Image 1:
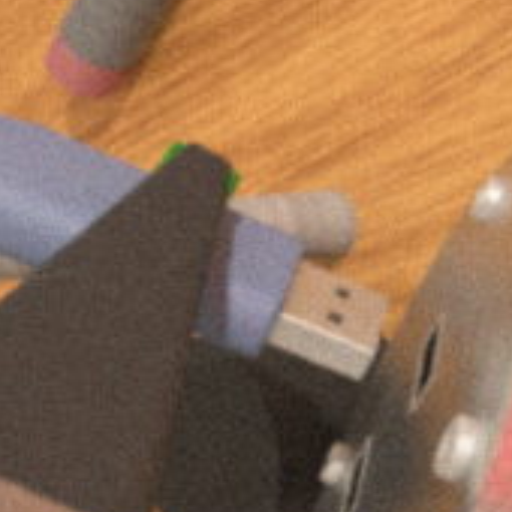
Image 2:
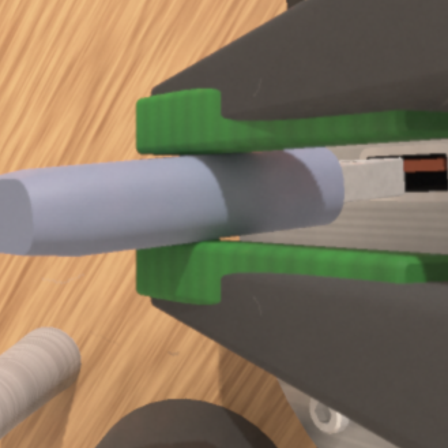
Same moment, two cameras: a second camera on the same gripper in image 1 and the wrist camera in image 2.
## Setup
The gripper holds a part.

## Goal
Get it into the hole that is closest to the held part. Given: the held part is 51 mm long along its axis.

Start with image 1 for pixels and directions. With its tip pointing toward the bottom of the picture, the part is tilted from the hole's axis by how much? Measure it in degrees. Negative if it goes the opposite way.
0
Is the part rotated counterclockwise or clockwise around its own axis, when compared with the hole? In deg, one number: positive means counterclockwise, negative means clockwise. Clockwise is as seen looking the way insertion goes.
0
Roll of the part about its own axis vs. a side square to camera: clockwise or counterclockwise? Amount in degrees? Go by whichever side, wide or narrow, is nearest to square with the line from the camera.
35° clockwise
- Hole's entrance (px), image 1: (428, 360)
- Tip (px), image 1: (375, 338)
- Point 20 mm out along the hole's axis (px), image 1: (273, 294)
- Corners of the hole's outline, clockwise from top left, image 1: (441, 317), (431, 377), (414, 406), (425, 345)
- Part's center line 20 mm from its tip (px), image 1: (216, 270)
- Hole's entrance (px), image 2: (406, 173)
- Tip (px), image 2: (364, 177)
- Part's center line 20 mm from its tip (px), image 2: (235, 191)
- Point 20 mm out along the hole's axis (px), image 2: (282, 186)
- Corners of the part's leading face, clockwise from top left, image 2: (326, 161), (404, 157), (406, 195), (329, 195)
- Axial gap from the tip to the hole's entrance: 6.9 mm
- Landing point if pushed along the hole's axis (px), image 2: (406, 173)
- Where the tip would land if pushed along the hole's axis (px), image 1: (428, 360)
